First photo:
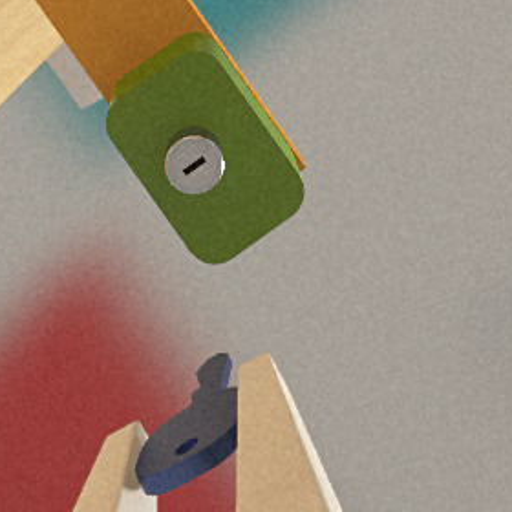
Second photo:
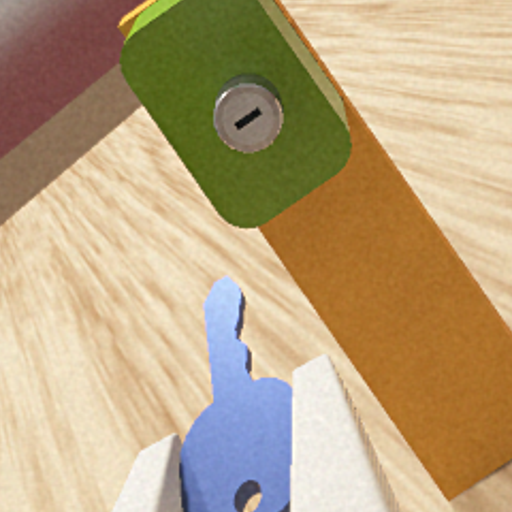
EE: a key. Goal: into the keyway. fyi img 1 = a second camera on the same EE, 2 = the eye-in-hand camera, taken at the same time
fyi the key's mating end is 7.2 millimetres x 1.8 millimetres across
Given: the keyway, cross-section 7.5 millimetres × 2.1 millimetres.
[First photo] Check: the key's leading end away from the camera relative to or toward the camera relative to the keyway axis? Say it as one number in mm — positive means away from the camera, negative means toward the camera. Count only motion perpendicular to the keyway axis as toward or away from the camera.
4.2
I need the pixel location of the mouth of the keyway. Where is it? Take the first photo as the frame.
(194, 165)
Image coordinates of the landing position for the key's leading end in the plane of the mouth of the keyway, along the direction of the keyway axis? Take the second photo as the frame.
(238, 102)
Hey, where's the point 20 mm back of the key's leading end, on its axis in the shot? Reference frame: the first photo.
(203, 408)
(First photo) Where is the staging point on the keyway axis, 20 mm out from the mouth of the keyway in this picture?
(195, 197)
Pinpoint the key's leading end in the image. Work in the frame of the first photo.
(215, 360)
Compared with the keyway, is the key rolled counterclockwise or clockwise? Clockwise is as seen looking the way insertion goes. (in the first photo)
clockwise
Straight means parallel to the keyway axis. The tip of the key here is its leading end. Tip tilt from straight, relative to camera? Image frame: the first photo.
15° away from the camera.
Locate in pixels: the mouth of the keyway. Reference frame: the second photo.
(248, 118)
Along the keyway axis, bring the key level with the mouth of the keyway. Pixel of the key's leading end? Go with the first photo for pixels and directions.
(202, 179)
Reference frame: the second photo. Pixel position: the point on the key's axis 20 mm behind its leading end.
(238, 392)
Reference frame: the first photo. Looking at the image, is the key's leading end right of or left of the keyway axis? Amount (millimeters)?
2.3 mm right
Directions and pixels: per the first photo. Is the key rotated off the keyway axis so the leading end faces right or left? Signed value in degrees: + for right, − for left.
8
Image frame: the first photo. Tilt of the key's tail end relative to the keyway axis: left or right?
left
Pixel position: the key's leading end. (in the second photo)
(223, 282)
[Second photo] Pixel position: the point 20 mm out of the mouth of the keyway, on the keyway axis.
(246, 152)
